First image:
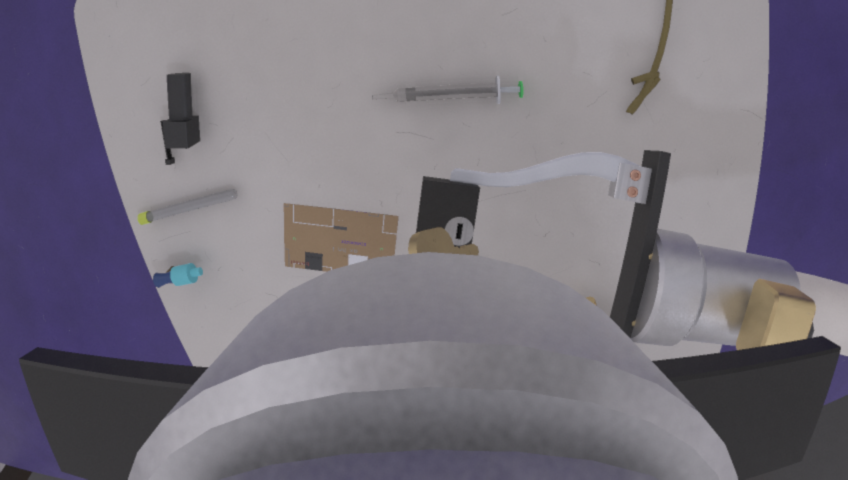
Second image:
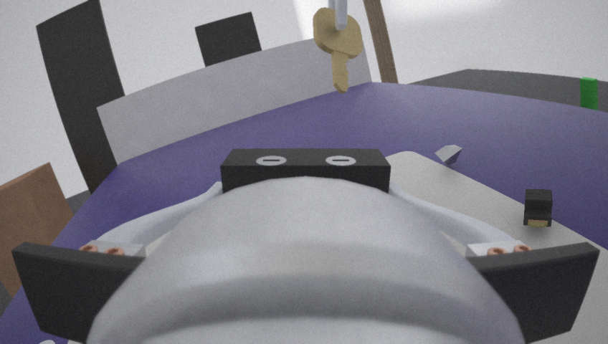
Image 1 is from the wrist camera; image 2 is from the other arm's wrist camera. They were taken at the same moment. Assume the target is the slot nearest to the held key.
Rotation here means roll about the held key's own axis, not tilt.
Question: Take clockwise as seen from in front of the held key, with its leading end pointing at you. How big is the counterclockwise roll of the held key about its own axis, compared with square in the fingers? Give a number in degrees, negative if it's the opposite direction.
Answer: -17
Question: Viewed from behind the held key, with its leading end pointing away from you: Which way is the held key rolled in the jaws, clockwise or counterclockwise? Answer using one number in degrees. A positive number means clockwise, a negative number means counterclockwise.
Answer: -17
